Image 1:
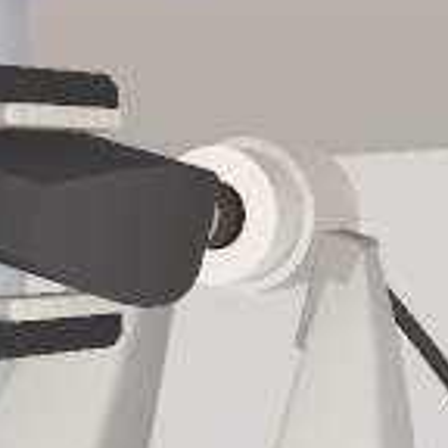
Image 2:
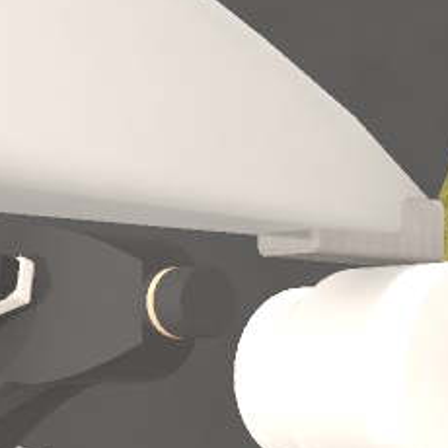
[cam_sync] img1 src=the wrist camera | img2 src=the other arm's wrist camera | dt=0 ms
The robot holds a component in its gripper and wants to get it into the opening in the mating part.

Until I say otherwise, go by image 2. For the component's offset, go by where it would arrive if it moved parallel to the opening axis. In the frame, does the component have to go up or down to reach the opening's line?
It has to go down in the frame.

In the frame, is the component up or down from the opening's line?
It's up from the line in the frame.

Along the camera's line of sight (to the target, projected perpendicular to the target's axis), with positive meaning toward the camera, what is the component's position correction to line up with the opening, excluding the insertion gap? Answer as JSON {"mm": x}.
{"mm": 2.6}

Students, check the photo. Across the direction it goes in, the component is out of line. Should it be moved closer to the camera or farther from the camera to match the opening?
Closer

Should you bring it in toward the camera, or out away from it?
In toward the camera
